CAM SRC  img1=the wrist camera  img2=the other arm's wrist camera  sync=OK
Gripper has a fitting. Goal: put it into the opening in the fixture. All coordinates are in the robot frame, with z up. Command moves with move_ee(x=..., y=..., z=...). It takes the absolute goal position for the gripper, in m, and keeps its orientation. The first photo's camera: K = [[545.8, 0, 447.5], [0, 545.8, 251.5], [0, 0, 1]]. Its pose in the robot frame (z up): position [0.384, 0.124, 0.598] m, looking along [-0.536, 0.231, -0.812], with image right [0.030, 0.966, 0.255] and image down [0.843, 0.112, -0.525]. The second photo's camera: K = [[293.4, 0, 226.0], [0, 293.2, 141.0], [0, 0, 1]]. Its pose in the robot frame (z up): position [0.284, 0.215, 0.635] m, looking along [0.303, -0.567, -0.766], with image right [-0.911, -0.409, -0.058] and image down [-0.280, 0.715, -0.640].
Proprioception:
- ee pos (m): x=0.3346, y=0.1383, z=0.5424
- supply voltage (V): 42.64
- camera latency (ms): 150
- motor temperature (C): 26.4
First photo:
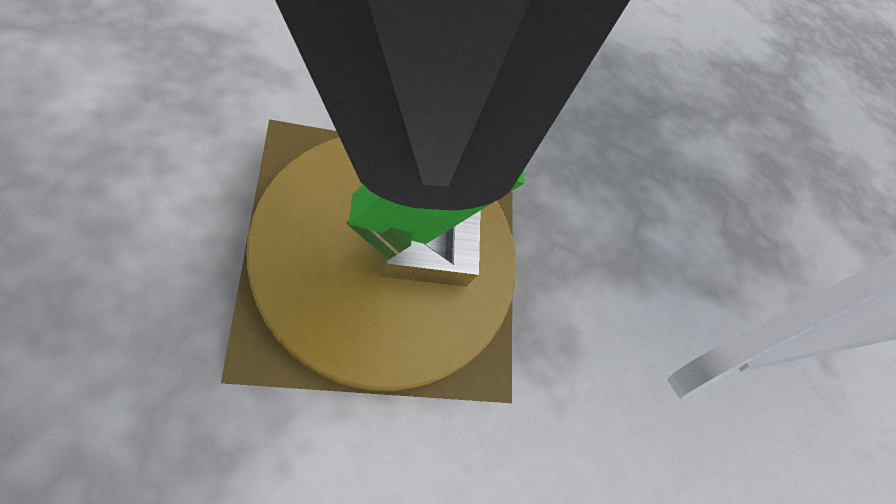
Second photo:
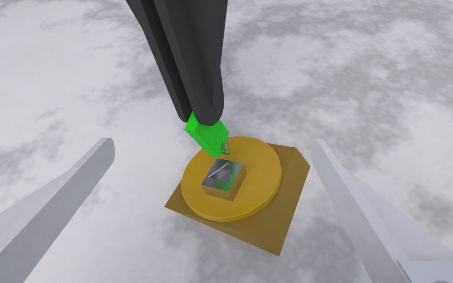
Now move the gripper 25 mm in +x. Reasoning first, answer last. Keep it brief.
Now at x=0.3346, y=0.1383, z=0.5424
Move by x=0.0250, y=0.0000, z=0.0000
x: 0.3346 + 0.0250 = 0.3596
y: 0.1383 + 0.0000 = 0.1383
z: 0.5424 + 0.0000 = 0.5424
Answer: move_ee(x=0.3596, y=0.1383, z=0.5424)
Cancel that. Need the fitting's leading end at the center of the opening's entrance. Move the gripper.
move_ee(x=0.3304, y=0.1503, z=0.5390)
